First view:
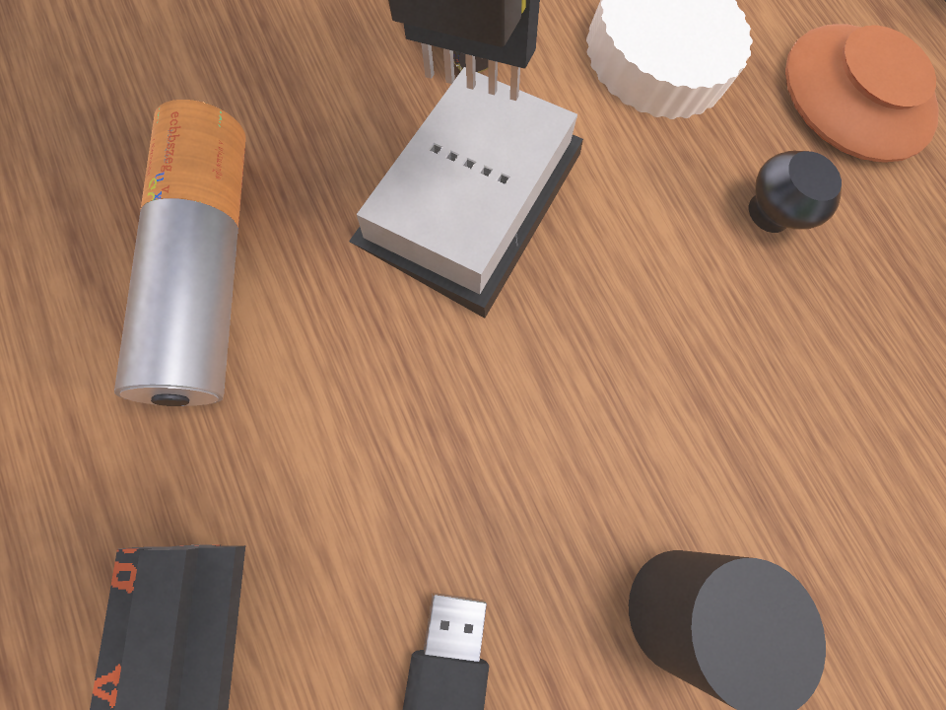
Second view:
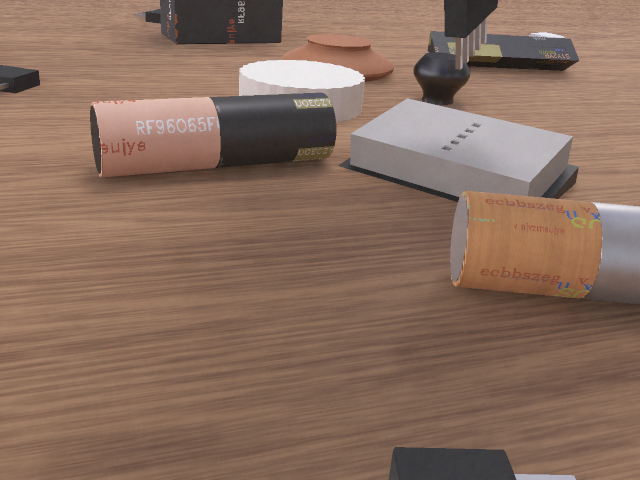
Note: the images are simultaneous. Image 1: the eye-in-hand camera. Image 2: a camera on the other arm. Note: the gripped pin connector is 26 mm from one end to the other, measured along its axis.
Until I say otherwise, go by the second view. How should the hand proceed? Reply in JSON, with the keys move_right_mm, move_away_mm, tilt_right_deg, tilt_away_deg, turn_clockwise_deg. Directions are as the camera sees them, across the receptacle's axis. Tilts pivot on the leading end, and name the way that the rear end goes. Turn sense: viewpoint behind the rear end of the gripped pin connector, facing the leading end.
{"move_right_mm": -0.1, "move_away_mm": -0.2, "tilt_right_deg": 5, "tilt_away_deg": 3, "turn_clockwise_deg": 6}
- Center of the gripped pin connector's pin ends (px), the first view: [471, 86]
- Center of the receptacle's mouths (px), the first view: [469, 163]
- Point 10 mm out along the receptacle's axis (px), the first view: [469, 135]
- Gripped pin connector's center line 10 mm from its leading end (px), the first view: [469, 43]
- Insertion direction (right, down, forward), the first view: [-0.02, 0.36, 0.93]
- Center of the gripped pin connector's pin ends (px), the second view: [471, 55]
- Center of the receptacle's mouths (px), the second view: [462, 136]
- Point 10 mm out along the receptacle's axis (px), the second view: [465, 105]
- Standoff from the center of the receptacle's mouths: 25.0 mm
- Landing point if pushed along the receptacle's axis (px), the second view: [462, 135]
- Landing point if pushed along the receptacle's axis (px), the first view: [469, 163]
